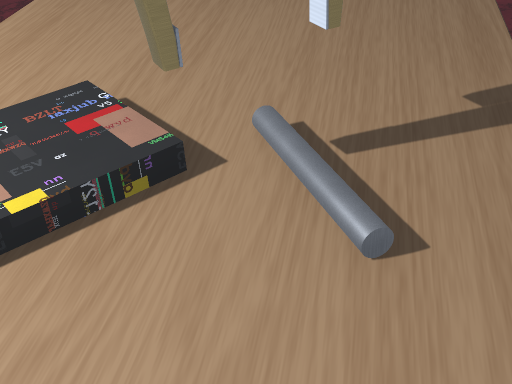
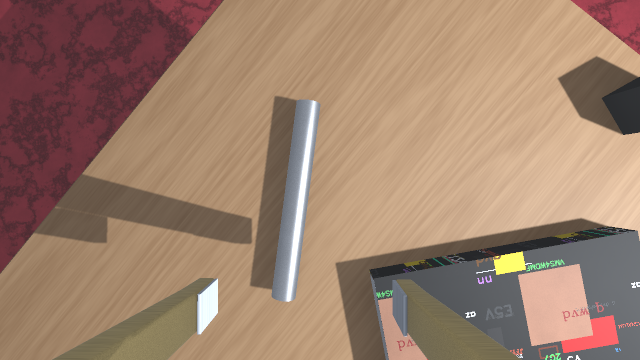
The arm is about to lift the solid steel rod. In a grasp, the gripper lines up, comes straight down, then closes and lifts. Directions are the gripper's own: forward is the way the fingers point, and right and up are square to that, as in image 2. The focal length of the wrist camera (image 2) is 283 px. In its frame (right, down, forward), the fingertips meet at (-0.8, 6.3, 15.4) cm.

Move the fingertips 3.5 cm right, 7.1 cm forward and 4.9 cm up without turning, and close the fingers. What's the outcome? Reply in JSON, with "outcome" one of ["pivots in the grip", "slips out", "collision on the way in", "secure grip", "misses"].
{"outcome": "collision on the way in"}
